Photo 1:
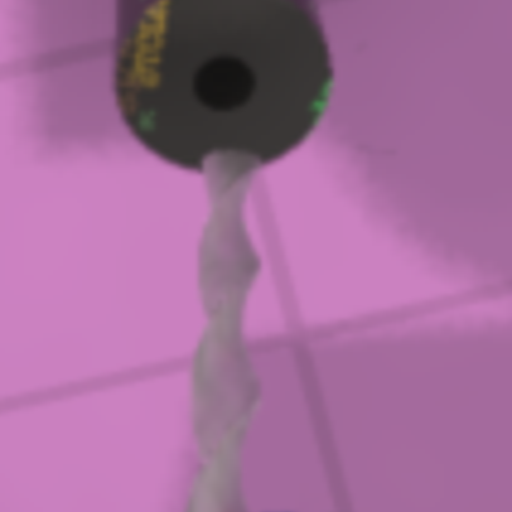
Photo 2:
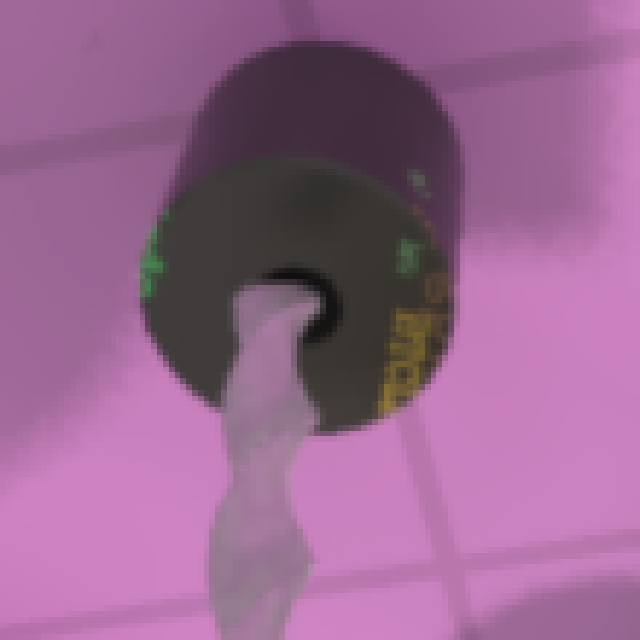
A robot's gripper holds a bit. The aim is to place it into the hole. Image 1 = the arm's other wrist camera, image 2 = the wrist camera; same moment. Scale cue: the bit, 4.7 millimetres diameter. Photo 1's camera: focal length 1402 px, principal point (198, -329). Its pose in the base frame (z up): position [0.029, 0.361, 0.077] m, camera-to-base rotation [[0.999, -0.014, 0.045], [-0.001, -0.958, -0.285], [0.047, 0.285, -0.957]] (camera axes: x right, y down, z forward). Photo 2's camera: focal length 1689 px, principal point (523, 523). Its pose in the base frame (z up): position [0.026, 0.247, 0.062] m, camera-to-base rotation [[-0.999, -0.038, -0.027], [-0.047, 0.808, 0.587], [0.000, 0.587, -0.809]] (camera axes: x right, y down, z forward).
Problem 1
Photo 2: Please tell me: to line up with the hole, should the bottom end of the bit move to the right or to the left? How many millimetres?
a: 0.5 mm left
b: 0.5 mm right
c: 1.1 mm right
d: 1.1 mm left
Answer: c
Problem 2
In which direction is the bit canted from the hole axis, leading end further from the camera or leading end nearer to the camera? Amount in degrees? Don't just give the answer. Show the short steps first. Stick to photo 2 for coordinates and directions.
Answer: If it were straight, the bit would be seen about 30° from end-on
It's seen about 28° from end-on
Its rear end leans 30 - 28 = 2° nearer to the camera, so its leading end points further from the camera
=> 2 degrees further
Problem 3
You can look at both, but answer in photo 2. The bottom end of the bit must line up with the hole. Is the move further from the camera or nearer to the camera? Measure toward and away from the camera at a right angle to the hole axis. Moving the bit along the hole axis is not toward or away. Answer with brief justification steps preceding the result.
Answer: Photo 2: leading end at (277, 301), hole at (297, 307)
Photo 1: leading end at (232, 161), hole at (223, 83)
Let g be the gap along the axis, d the offset away from photo 2's camera, and s the offset to the right in photo 2
s ≈ -1.1 mm
In photo 2 it looks 0.0 mm out along the axis: 0.49 g + 0.87 d + 0.01 s = 0.0
In photo 1 it looks 6.1 mm out along the axis: 0.55 g - 0.79 d - 0.28 s = 6.1
Solving: g = 5.8 mm, d = -3.3 mm
=> further
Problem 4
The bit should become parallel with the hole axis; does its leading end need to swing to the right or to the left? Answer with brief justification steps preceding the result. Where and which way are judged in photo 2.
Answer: Leading end at (277, 301)
20 mm back along its center line: (264, 516)
If it were straight, that would be at (224, 519)
The difference has a component of 38.6 px to the right
At about 22.91 px/mm, that's 38.6 / 22.91 = 1.7 mm
Its rear end leans asin(1.7 / 20) = 5° that way, so its leading end points to the left
=> right
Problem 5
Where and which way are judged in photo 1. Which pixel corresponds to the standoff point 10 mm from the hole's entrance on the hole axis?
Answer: (232, 157)
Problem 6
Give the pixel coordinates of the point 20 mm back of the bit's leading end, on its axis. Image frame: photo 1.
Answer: (226, 350)
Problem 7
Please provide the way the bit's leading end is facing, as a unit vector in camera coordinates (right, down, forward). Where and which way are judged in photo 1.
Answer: [0.04, -0.29, 0.95]
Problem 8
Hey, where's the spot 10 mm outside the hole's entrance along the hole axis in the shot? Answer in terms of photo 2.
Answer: (276, 398)
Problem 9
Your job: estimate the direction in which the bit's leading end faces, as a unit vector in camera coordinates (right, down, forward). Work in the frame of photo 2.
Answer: [-0.09, -0.58, 0.81]
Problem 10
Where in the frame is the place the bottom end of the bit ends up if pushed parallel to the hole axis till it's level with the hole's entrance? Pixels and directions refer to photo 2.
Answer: (289, 252)
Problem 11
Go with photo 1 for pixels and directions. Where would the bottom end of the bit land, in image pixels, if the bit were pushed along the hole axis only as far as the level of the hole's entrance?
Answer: (227, 119)
